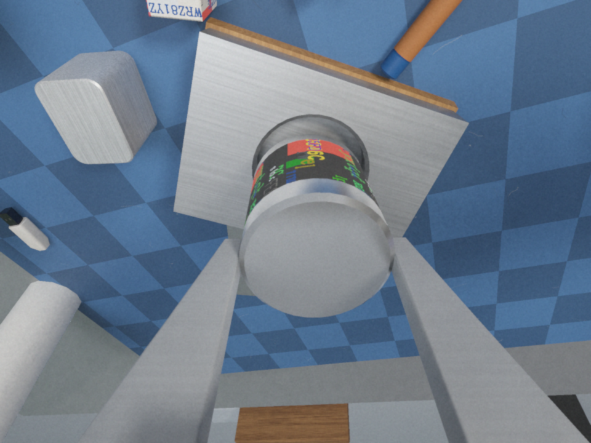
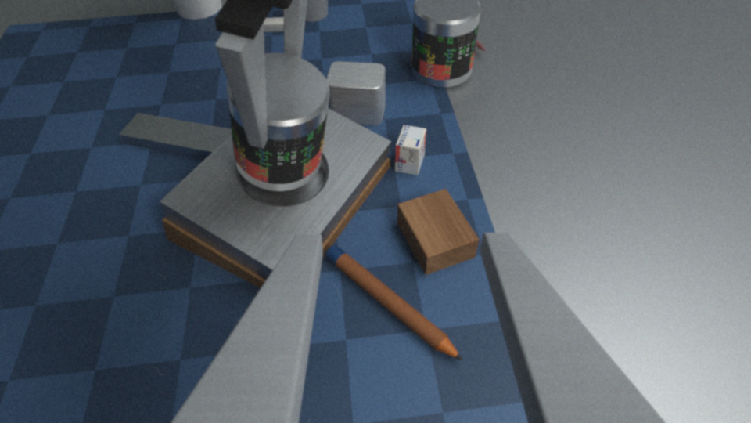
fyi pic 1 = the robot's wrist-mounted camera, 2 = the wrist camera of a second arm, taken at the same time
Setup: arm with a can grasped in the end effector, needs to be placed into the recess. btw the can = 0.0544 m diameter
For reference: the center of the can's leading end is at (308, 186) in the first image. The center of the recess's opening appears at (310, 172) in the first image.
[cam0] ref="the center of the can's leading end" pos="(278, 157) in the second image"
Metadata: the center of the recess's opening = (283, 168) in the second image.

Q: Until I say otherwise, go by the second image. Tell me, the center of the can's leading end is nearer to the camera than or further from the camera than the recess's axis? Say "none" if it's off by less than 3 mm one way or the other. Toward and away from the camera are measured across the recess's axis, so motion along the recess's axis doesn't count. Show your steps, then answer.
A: The second image: leading end at (278, 157), recess at (283, 168)
The first image: leading end at (308, 186), recess at (310, 172)
Let g be the gap along the axis, d the offset away from the second image's camera, and s the offset to the right in the second image
s ≈ -2.7 mm
In the second image it looks 7.1 mm out along the axis: 0.62 g + 0.79 d + 0.01 s = 7.1
In the first image it looks -1.6 mm across the axis (right is positive): -0.97 d - 0.24 s = -1.6
Solving: g = 8.5 mm, d = 2.3 mm
Final answer: none
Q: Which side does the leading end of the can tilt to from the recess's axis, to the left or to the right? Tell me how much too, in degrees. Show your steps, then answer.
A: Leading end at (278, 157)
50 mm back along its center line: (279, 102)
If it were straight, that would be at (277, 100)
The difference has a component of 2.0 px to the right
At about 1.83 px/mm, that's 2.0 / 1.83 = 1.1 mm
Its tail end leans asin(1.1 / 50) = 1° that way, so its leading end points to the left
Final answer: 1 degree left
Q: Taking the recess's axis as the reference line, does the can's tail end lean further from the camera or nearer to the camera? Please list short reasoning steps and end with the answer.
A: If it were straight, the can would be seen about 39° from end-on
It's seen about 38° from end-on
Its tail end leans 39 - 38 = 1° nearer to the camera, so its leading end points further from the camera
Final answer: nearer
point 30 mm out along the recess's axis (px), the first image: (312, 202)
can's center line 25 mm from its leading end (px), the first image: (311, 211)
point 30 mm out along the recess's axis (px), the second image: (282, 137)
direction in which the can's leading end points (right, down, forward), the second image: [-0.17, 0.53, 0.83]
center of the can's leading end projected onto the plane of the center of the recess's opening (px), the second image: (278, 165)
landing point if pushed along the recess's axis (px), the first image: (307, 178)
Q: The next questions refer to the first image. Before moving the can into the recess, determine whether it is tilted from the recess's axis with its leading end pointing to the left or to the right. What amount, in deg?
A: 1 degree left
